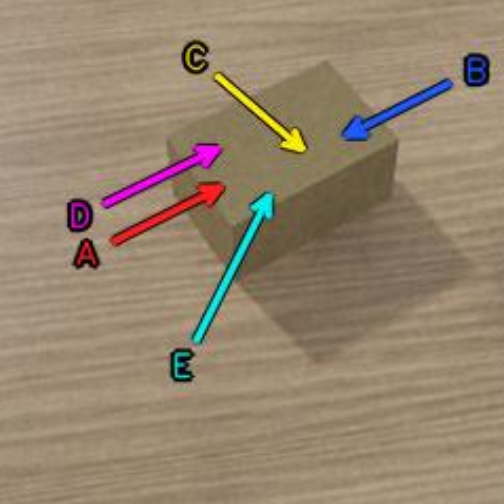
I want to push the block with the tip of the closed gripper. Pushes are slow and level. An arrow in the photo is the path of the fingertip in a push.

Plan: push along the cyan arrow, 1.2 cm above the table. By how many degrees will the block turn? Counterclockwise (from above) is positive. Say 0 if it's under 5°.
0
